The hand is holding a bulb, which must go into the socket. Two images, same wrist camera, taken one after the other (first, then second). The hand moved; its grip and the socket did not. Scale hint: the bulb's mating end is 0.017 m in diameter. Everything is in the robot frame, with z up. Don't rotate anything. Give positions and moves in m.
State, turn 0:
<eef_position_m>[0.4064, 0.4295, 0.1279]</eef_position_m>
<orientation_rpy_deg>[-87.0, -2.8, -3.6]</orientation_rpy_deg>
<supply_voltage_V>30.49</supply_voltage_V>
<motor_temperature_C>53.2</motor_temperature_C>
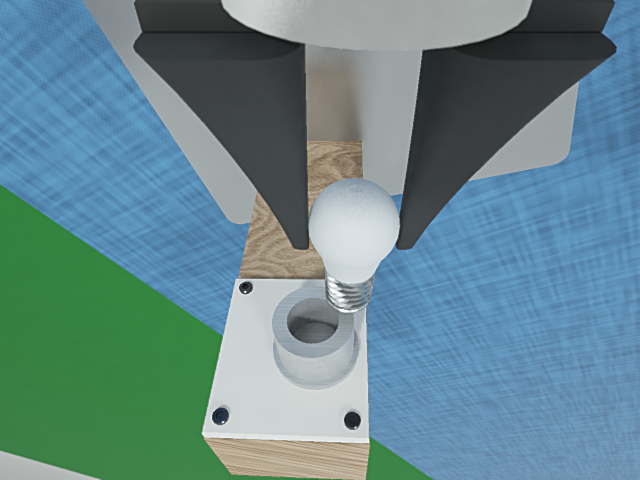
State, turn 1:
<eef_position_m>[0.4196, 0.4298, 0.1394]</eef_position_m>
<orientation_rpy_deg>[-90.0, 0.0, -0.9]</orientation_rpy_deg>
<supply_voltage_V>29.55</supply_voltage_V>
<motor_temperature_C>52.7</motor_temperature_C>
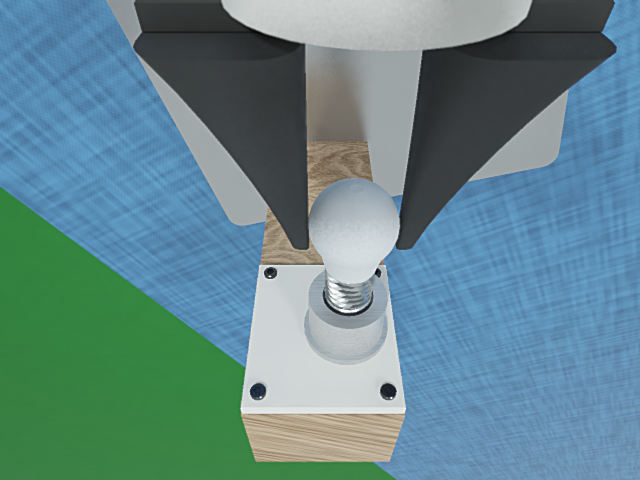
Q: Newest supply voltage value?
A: 29.55 V
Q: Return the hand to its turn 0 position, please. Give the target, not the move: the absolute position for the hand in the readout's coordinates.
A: [0.4064, 0.4295, 0.1279]
